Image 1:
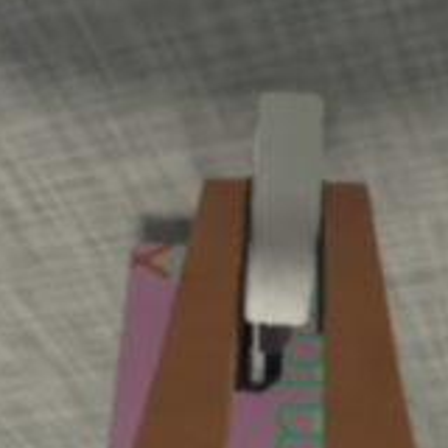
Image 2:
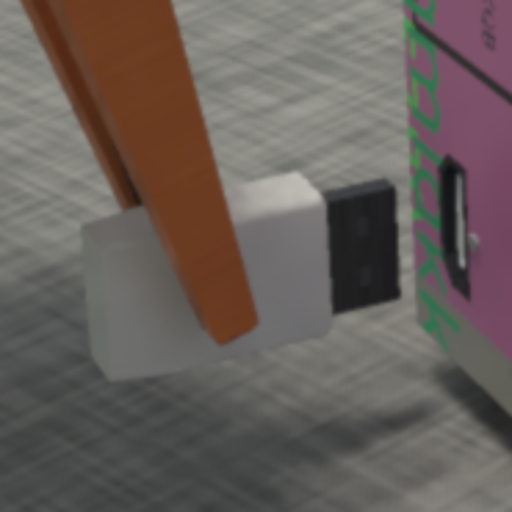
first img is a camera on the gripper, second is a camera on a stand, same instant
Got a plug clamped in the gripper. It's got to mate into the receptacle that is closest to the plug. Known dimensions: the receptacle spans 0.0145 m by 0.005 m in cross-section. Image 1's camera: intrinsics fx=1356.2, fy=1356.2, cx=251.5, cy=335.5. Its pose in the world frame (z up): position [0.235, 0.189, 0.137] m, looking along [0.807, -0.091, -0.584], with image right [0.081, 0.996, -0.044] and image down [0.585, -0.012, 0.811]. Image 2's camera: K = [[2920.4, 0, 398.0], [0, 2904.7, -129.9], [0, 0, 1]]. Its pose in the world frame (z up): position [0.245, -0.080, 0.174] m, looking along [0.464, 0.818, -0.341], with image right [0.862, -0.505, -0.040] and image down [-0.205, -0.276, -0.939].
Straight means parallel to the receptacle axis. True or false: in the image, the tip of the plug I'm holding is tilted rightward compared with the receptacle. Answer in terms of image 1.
False
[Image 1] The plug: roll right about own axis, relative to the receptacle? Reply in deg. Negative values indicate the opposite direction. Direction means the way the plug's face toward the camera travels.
0
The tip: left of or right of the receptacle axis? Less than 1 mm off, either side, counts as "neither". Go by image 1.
right
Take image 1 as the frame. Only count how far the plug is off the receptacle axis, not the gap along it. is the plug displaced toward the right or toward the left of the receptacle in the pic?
toward the right
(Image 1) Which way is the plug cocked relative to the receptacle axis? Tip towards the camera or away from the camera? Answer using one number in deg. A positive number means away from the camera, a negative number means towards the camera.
0
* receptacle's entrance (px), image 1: (258, 344)
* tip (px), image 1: (274, 313)
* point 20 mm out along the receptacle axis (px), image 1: (260, 256)
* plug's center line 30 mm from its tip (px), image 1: (288, 166)
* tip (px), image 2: (391, 234)
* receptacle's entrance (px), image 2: (453, 223)
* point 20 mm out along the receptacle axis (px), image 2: (289, 265)
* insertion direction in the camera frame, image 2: [0.90, -0.18, 0.39]
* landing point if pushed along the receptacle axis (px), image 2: (445, 221)
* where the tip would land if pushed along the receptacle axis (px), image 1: (274, 341)
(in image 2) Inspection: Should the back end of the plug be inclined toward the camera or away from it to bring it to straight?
The back end should be inclined 2° toward the camera.
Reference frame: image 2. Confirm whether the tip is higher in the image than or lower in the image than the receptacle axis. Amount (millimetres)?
higher, 0.5 mm
